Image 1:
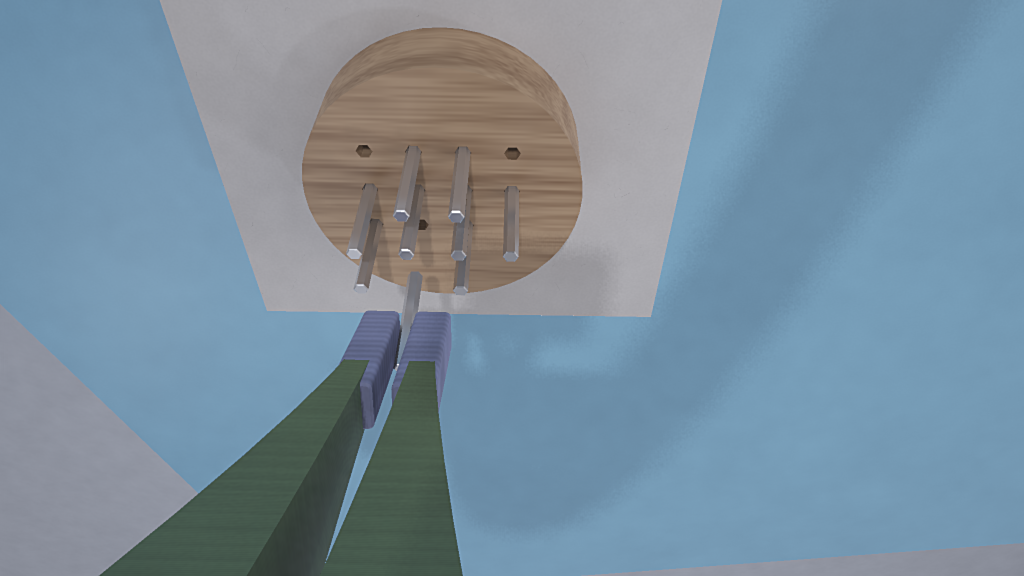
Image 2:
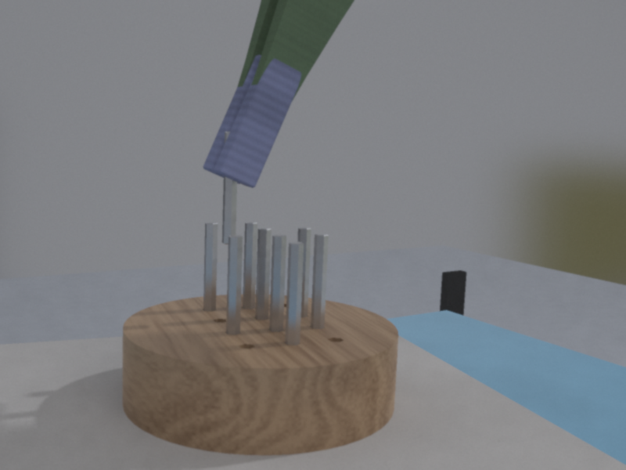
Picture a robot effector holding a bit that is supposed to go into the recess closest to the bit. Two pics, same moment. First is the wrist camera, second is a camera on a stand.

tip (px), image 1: (415, 275)
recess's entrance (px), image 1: (421, 224)
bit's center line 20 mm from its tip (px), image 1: (407, 333)
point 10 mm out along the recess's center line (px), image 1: (417, 248)
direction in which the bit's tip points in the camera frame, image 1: [0.00, -0.71, 0.71]
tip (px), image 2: (228, 243)
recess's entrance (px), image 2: (220, 320)
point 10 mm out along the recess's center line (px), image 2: (221, 286)
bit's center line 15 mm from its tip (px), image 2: (230, 190)
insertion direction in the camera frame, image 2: [-0.04, 0.99, 0.14]
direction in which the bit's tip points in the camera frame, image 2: [-0.04, 0.99, 0.15]
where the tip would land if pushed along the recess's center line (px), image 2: (226, 321)
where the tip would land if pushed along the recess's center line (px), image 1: (423, 220)
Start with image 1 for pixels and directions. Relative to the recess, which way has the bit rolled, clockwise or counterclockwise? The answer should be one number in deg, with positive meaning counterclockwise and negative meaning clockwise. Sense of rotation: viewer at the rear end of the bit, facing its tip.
0
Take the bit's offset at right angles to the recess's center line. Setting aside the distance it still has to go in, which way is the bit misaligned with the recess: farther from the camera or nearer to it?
Nearer
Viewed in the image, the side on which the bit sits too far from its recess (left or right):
Right
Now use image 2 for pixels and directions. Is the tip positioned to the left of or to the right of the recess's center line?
right
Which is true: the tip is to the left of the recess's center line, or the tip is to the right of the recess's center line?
right
